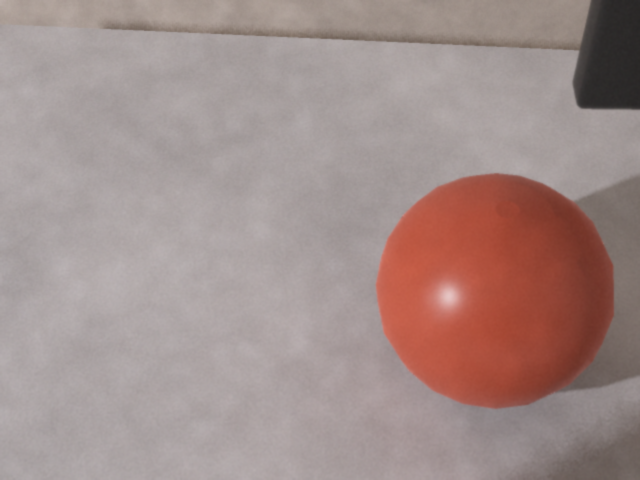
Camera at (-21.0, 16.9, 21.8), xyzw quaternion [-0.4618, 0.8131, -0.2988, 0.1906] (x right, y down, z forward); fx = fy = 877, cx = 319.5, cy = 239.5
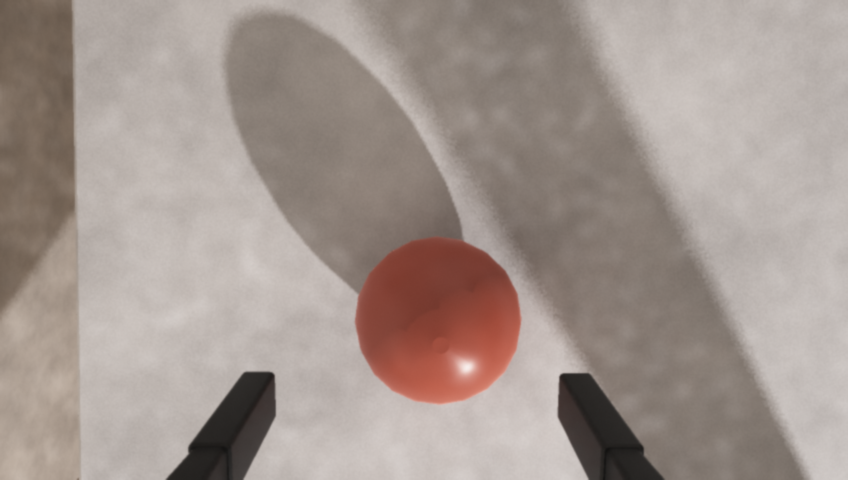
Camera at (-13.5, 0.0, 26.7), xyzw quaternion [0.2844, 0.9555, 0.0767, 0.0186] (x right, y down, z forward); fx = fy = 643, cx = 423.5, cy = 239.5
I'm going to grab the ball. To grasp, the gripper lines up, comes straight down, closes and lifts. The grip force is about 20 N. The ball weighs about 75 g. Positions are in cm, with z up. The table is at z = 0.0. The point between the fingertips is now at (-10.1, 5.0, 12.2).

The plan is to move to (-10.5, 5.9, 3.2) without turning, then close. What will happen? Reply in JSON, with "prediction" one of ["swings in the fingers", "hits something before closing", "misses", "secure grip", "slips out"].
{"prediction": "secure grip"}
